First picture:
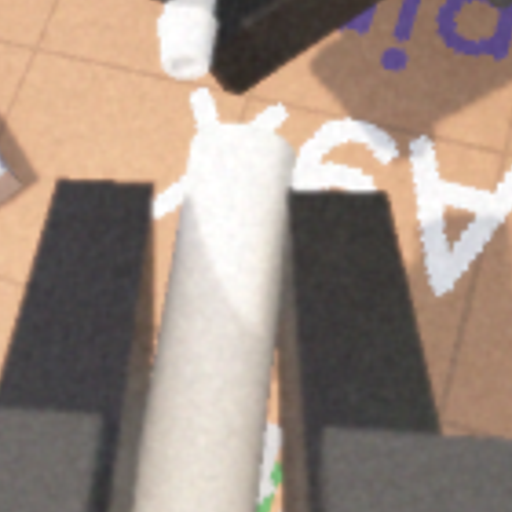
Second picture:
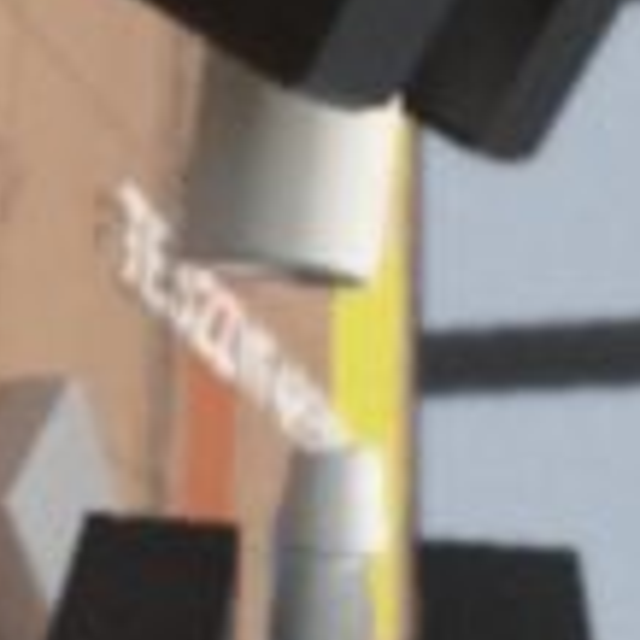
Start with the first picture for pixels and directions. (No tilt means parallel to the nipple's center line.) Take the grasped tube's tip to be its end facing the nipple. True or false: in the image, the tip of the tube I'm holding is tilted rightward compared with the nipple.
True
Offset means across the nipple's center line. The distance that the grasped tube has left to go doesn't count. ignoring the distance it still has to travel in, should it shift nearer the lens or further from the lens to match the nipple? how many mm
nearer the lens, 1.4 mm
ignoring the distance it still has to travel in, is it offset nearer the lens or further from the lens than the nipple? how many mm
further from the lens, 1.4 mm
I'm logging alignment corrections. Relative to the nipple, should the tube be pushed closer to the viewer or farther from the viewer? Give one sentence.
It should be pushed closer to the viewer.
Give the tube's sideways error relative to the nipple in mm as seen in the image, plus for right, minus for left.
+7.4 mm
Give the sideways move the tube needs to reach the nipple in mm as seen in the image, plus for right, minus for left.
-7.4 mm
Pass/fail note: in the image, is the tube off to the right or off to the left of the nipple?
Off to the right
